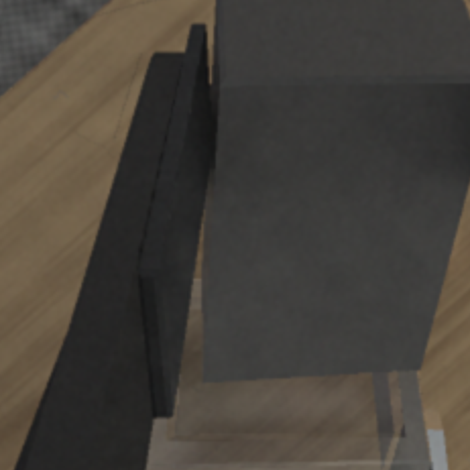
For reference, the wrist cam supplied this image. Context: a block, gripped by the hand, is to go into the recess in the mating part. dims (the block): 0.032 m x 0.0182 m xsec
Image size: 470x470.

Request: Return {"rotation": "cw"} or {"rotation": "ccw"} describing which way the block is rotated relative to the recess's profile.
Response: {"rotation": "ccw"}

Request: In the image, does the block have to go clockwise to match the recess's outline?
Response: Yes.

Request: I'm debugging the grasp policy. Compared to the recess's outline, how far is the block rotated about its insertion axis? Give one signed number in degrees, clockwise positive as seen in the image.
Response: -3°

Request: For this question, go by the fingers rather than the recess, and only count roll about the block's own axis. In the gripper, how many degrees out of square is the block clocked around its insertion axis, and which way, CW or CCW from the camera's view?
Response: 7° CCW

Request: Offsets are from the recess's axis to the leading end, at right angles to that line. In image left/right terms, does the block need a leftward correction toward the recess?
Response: Yes

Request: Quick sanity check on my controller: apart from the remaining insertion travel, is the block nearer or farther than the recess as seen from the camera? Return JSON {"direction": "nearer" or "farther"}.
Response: {"direction": "farther"}

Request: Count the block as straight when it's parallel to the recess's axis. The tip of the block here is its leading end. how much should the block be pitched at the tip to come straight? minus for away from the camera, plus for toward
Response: -3°

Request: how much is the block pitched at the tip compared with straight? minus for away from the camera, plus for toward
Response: +3°
